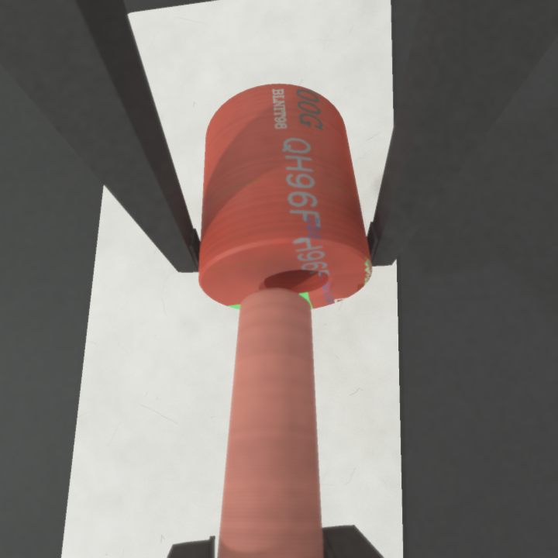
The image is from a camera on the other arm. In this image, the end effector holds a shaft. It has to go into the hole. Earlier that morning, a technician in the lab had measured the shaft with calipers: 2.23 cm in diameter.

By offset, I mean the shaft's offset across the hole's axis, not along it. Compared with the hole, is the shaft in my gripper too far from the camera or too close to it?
It's too close to the camera.

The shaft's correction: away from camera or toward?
Away from the camera.

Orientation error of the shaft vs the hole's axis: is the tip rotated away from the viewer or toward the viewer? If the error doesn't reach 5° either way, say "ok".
Away

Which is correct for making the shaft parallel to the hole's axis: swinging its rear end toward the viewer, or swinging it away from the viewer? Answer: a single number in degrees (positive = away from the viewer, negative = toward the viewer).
11

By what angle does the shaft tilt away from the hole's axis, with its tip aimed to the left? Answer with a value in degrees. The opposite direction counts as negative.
-3

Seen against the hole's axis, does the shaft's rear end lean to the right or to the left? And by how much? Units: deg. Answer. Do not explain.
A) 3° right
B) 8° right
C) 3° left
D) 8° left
C
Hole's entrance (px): [296, 286]
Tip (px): [275, 303]
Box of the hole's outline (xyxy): [264, 272, 329, 298]
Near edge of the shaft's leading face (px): [273, 287]
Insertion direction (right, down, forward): [-0.05, -0.91, 0.42]
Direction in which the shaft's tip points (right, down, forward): [0.01, -0.82, 0.58]
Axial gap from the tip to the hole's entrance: 11 mm
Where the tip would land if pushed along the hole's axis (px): [273, 272]
